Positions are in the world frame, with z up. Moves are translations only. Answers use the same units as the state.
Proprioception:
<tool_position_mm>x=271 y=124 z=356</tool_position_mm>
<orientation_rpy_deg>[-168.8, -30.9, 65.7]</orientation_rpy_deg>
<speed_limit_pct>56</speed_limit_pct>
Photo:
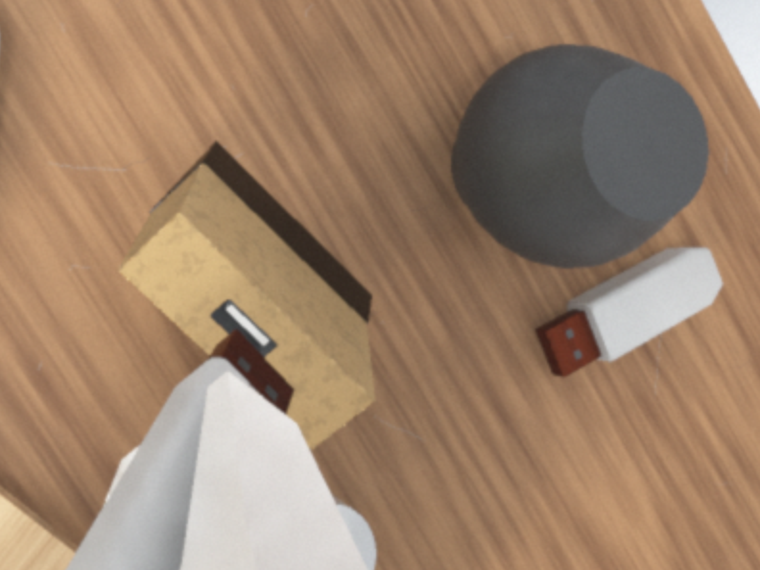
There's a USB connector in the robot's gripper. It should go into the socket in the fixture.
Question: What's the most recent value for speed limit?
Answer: 56%
